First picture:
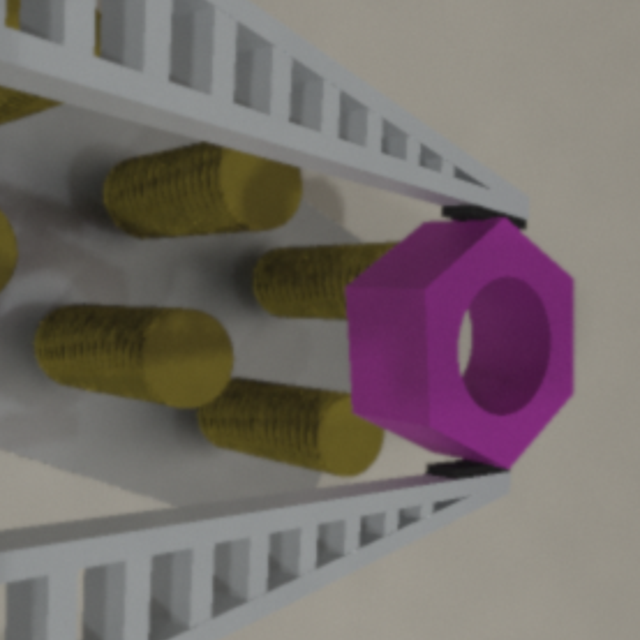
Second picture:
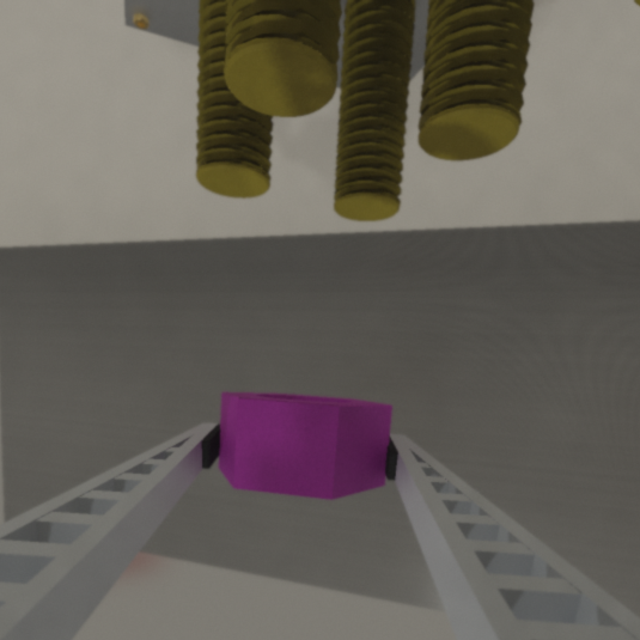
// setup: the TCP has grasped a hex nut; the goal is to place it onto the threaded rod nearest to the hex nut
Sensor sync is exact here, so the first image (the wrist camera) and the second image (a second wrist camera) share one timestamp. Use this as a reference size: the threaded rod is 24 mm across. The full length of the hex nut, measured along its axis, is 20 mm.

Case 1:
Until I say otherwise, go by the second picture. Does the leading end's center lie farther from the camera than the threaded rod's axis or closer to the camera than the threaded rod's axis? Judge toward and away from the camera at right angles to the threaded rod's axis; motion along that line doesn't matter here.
farther
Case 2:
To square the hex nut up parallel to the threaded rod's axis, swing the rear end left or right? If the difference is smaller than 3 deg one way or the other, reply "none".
none
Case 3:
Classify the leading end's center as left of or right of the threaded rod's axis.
right
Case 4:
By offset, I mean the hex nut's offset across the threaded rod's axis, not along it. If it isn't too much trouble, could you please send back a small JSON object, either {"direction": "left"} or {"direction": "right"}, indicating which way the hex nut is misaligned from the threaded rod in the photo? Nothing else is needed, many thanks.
{"direction": "right"}
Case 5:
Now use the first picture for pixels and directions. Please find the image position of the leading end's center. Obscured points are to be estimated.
[427, 340]
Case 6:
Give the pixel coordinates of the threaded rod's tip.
[191, 358]
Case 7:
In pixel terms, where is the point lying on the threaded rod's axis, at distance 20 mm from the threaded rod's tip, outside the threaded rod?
[237, 364]
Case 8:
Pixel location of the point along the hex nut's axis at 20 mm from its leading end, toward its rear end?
[505, 346]
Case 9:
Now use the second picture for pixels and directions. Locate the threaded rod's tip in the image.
[280, 87]
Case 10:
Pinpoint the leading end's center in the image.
[304, 398]
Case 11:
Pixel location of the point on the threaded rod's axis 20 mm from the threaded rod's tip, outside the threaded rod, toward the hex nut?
[276, 189]
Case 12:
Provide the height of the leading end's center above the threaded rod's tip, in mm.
64.3 mm
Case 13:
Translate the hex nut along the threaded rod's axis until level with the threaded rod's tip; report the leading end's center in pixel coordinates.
[319, 125]
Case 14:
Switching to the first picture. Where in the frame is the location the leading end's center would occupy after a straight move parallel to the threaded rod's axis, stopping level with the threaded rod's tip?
[244, 328]
